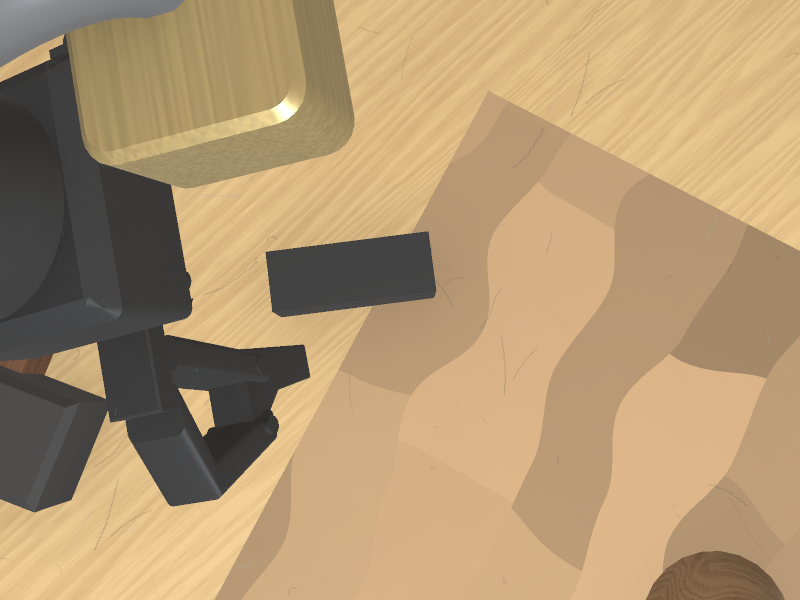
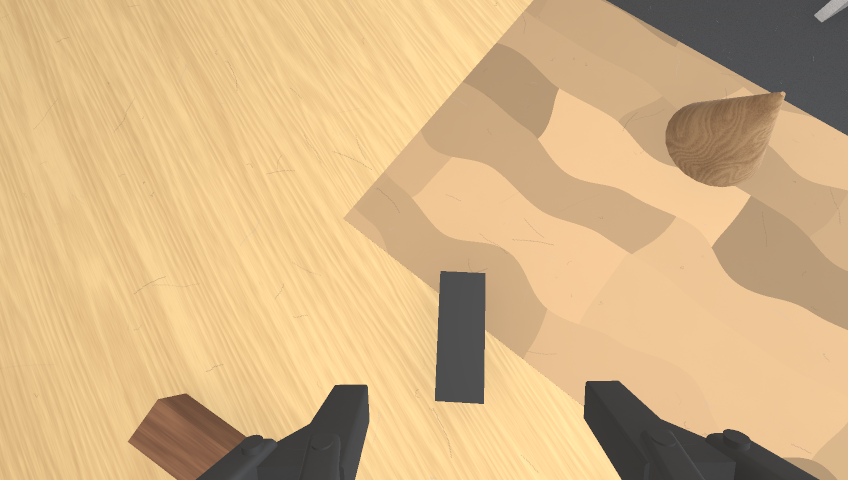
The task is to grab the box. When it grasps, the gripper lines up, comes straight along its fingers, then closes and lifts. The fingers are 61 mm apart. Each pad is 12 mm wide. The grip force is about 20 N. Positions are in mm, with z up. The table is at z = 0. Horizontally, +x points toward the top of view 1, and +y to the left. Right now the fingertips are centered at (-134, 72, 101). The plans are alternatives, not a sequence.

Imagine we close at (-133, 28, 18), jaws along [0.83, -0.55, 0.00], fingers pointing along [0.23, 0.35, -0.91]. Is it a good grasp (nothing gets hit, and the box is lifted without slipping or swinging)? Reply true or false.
false

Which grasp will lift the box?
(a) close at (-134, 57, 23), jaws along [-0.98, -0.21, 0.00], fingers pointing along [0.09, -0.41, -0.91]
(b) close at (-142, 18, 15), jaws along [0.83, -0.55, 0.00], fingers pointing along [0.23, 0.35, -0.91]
(a)

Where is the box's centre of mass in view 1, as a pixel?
(352, 275)

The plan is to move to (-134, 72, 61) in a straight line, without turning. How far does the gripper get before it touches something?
All the way

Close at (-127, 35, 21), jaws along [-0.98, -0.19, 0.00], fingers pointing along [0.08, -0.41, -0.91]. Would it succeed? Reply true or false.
true

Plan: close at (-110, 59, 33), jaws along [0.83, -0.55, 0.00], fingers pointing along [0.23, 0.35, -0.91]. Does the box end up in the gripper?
No.

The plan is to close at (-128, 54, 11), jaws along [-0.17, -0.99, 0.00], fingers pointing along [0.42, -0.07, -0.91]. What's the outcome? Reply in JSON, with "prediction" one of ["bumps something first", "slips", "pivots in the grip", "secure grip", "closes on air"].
{"prediction": "bumps something first"}

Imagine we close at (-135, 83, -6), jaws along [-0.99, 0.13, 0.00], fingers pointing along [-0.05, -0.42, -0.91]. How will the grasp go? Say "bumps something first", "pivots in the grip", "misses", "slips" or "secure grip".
bumps something first

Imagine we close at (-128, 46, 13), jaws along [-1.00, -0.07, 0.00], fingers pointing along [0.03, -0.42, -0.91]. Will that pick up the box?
Yes

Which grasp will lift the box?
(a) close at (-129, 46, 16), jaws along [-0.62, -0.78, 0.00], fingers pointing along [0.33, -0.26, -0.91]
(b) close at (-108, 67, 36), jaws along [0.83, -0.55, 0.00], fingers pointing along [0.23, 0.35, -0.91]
(a)
